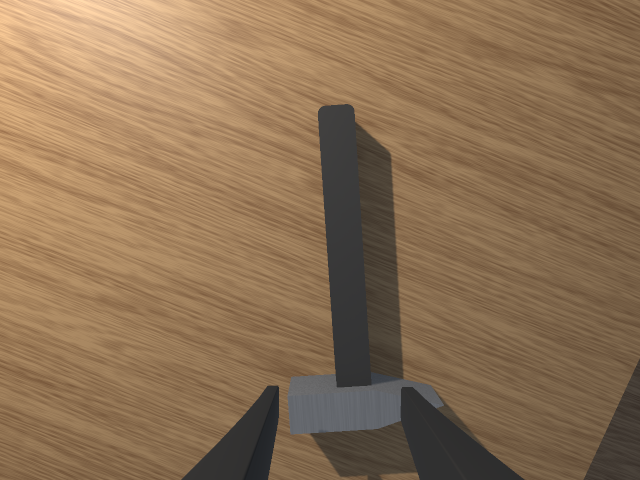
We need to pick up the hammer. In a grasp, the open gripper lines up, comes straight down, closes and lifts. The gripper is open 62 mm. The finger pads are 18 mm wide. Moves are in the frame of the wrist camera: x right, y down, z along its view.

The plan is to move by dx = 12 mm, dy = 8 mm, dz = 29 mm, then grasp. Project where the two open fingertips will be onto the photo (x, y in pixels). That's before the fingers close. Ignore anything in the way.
(304, 390) and (408, 391)

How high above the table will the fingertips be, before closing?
11 mm

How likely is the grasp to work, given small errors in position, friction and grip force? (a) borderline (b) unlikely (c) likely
b

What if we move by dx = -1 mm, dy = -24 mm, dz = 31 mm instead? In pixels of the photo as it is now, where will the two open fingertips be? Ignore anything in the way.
(283, 335) and (385, 336)

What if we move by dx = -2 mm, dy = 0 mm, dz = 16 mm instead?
(278, 386) and (389, 388)

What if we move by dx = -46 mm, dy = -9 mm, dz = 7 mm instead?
(194, 378) and (311, 379)

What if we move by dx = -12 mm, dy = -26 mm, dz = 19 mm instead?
(262, 337) and (371, 339)

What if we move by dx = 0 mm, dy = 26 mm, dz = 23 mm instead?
(284, 425) and (390, 426)
